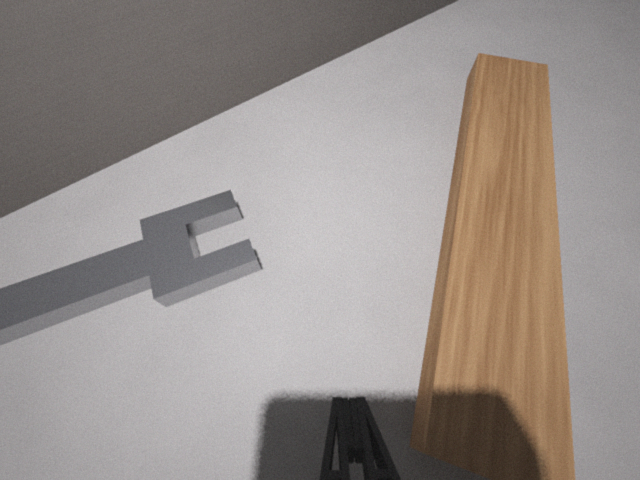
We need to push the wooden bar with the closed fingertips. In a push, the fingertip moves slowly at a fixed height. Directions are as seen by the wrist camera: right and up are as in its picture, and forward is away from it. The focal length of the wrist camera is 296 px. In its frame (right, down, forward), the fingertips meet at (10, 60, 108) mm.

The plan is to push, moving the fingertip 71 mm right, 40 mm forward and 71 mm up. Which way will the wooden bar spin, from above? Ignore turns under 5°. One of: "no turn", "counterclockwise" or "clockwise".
counterclockwise

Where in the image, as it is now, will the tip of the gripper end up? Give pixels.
(482, 217)

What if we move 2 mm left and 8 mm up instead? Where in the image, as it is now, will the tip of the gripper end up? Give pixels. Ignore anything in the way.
(342, 381)
